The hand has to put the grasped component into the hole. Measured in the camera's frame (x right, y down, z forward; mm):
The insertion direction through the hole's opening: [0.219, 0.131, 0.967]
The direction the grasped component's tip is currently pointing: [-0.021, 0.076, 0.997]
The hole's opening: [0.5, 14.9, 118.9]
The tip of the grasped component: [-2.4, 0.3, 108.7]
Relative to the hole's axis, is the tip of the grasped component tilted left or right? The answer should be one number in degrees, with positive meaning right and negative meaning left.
-14

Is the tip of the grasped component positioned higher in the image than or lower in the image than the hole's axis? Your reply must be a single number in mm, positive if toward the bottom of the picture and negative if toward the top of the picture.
-13.1

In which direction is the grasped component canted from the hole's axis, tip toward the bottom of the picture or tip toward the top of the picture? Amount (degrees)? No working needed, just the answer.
up, 3 degrees
